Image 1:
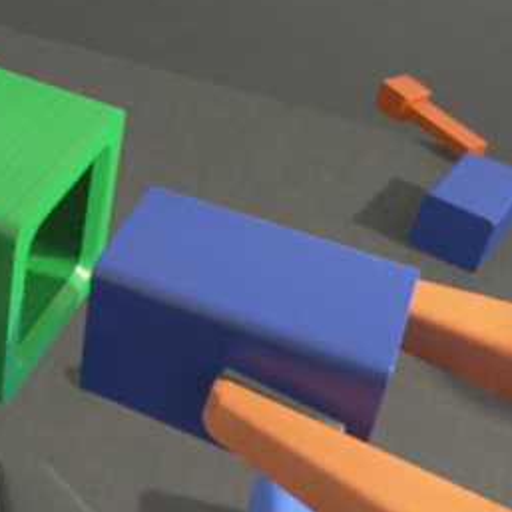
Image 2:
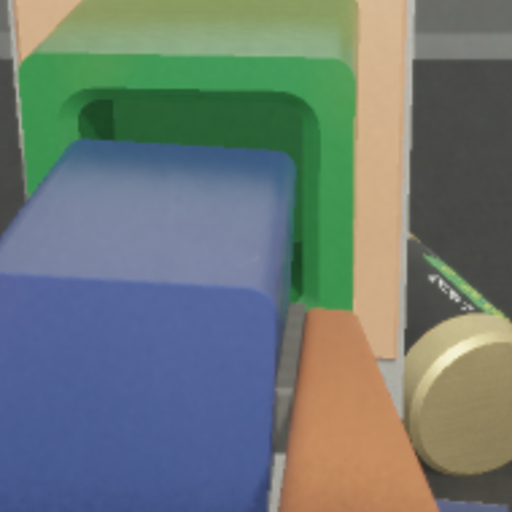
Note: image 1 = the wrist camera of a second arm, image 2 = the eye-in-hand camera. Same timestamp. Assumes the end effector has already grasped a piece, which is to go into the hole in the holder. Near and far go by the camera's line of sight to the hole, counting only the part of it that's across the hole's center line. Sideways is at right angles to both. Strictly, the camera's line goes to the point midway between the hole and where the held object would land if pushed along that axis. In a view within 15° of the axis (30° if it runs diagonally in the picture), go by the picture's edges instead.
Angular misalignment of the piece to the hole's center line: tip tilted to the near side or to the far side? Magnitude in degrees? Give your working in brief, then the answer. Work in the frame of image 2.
If it were straight, the piece would be seen about 25° from end-on
It's seen about 22° from end-on
Its tail end leans 25 - 22 = 3° to the near side, so its tip points to the far side
So: 3° to the far side
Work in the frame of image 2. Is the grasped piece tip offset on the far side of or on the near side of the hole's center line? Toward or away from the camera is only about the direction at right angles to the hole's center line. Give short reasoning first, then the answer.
Image 2: tip at (178, 253), hole at (191, 213)
Image 1: tip at (116, 284), hole at (64, 255)
Let g be the gap along the axis, d the offset away from image 2's camera, and s the offset to the right in image 2
s ≈ 0.1 mm
In image 2 it looks 4.7 mm out along the axis: 0.39 g + 0.92 d = 4.7
In image 1 it looks 9.0 mm out along the axis: 0.96 g + 0.11 d + 0.25 s = 9.0
Solving: g = 9.2 mm, d = 1.2 mm
So: Far side
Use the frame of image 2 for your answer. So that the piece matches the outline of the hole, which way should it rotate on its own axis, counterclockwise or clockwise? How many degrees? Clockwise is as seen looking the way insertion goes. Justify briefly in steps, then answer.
Across its tip, its midline runs from (64, 247) to (291, 260)
Matched to the hole, that would run from (64, 252) to (291, 254)
So it's rolled about 3° clockwise
So: 3° counterclockwise
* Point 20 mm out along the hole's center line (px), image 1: (185, 306)
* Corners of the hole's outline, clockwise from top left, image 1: (107, 151), (90, 269), (21, 363), (34, 239)
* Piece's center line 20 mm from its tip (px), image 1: (244, 332)
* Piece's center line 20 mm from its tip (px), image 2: (152, 326)
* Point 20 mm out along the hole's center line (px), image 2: (166, 284)
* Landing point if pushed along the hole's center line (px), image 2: (189, 222)
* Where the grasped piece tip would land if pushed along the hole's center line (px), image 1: (63, 262)
